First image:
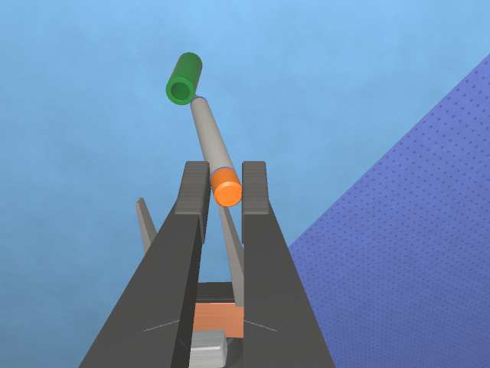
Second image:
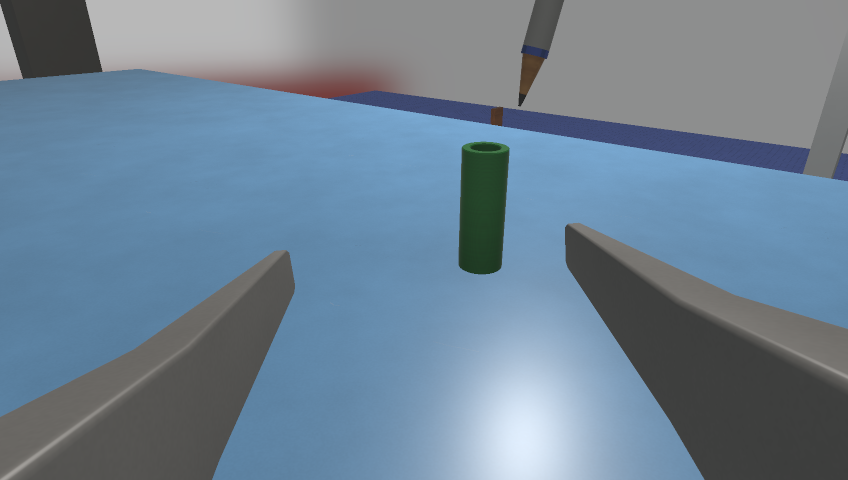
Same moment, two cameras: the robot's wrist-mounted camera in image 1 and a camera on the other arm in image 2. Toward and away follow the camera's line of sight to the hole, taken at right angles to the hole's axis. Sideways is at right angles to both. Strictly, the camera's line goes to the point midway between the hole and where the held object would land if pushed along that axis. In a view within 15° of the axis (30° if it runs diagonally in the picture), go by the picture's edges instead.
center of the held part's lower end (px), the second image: (519, 106)
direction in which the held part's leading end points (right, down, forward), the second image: [-0.23, 0.92, 0.33]
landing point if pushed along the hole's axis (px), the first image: (198, 85)
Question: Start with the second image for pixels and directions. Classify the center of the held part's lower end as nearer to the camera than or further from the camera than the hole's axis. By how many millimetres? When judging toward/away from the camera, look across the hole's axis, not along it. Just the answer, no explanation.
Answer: further, 5.0 mm
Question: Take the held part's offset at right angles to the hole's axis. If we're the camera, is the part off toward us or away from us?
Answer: away from us
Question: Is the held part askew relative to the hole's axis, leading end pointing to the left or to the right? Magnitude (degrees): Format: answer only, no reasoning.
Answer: left, 12°
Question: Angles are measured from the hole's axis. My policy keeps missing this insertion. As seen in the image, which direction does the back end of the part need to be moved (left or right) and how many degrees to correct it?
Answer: Left, 12 degrees
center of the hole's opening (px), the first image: (180, 91)
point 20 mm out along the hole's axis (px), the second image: (488, 99)
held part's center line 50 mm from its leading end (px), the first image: (204, 122)
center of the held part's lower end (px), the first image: (195, 95)
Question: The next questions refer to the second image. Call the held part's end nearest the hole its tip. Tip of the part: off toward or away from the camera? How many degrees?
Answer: Toward, 7°
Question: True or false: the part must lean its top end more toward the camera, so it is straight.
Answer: True
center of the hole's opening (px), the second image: (485, 147)
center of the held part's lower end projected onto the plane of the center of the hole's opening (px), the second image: (516, 145)
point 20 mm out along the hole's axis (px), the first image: (175, 104)
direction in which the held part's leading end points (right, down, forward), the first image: [-0.21, -0.50, 0.84]
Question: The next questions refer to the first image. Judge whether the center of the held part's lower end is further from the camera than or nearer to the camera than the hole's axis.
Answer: nearer
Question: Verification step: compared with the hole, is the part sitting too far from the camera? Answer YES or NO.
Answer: NO
